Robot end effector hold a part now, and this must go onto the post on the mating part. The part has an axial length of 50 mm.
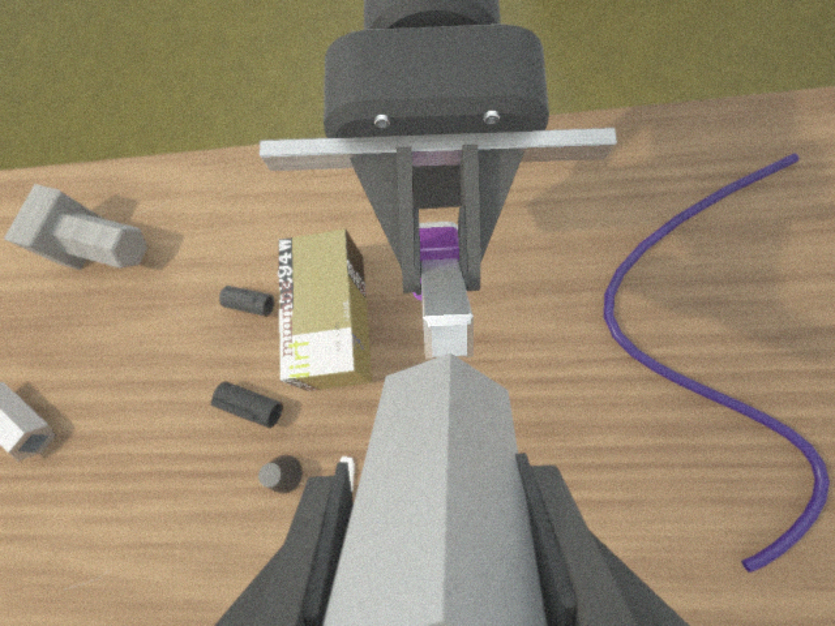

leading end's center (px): [443, 411]
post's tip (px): [449, 341]
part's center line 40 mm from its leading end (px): [433, 608]
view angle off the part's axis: 37°
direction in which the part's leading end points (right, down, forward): [0.08, -0.43, 0.90]
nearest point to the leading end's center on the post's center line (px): [459, 410]
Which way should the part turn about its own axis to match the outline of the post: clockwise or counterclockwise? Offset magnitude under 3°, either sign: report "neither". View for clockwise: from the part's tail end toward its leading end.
clockwise
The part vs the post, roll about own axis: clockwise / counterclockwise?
counterclockwise
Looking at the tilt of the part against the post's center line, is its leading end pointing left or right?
right
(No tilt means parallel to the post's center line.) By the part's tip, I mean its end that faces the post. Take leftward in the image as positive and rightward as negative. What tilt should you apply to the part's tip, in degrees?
5°
